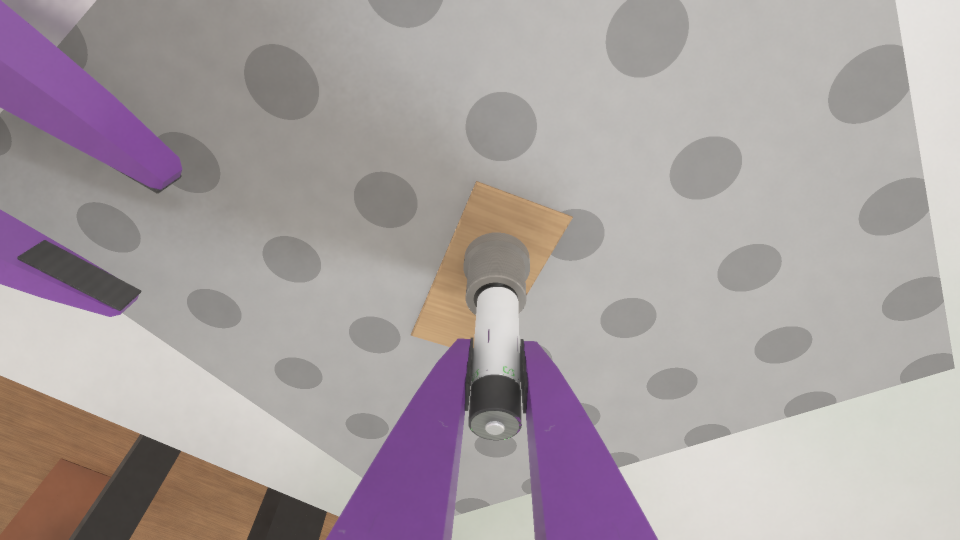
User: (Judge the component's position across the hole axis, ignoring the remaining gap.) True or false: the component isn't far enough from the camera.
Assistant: True

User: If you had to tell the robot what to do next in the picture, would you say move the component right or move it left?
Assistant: I'd say move it left.
